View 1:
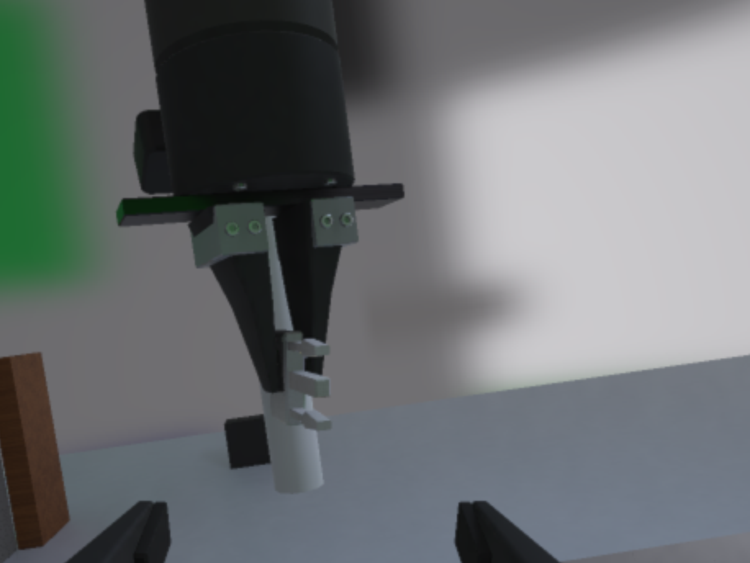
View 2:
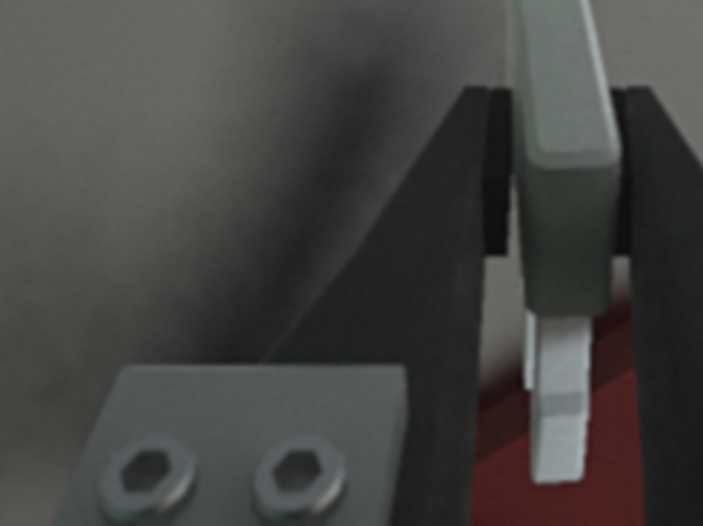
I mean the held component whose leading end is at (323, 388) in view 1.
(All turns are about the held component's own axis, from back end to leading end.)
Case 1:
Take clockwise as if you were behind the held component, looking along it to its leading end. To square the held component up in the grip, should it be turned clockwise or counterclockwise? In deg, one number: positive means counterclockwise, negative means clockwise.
-5

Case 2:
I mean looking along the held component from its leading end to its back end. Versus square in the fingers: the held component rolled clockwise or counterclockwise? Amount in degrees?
clockwise, 5°

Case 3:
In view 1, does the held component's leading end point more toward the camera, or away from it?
toward
